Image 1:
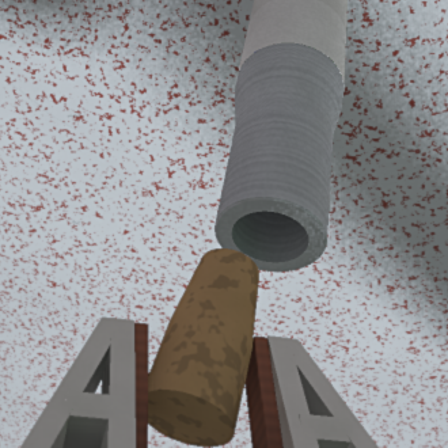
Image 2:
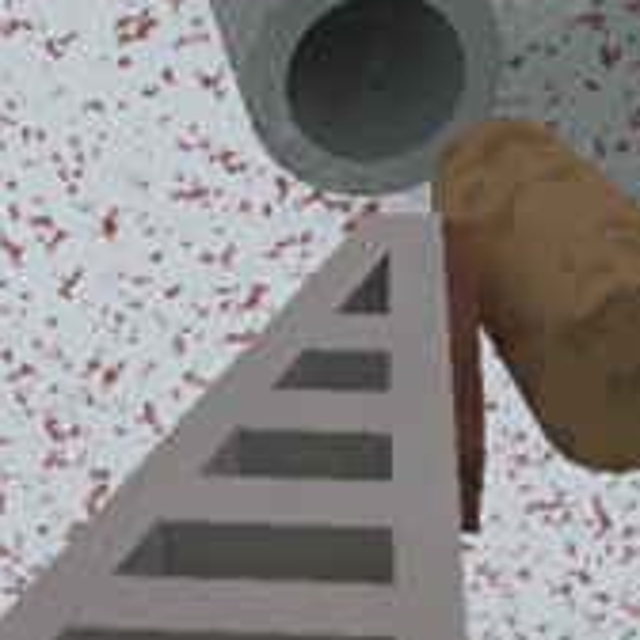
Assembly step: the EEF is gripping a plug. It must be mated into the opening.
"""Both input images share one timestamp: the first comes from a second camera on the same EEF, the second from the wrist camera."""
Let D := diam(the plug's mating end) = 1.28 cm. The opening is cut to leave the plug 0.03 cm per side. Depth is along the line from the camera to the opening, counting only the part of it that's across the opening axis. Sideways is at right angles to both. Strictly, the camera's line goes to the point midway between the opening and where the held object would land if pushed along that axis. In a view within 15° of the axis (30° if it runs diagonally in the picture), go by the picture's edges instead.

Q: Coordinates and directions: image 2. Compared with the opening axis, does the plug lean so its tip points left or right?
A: left

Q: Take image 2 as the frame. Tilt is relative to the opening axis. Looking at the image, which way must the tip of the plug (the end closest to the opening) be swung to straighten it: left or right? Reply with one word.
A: right

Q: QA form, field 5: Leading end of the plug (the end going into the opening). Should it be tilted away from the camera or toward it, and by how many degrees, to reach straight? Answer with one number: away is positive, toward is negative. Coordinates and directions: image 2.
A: 3°

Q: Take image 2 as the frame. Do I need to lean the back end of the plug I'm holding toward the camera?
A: Yes.

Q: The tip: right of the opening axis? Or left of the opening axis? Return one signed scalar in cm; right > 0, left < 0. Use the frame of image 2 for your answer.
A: +0.44

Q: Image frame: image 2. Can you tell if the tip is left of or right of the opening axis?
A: right

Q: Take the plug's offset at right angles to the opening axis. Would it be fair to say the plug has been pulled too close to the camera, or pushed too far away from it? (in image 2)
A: pushed

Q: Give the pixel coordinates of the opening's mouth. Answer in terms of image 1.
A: (269, 237)

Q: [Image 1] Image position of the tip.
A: (229, 269)

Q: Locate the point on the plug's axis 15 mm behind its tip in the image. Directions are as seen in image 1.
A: (206, 347)

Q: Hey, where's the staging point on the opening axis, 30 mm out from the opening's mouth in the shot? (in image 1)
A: (249, 395)

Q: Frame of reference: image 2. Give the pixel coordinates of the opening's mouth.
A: (376, 79)

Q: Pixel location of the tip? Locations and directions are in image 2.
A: (496, 179)

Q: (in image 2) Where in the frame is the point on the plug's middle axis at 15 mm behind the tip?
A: (573, 285)

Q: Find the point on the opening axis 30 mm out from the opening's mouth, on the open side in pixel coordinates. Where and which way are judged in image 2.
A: (472, 282)

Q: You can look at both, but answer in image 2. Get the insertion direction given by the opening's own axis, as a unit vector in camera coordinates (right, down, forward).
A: [-0.16, -0.56, 0.81]

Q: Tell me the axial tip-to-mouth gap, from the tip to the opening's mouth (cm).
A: 1.13 cm

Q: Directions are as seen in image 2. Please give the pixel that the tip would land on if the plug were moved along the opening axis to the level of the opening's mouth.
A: (460, 111)

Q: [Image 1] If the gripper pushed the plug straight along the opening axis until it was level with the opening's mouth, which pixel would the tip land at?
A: (238, 217)
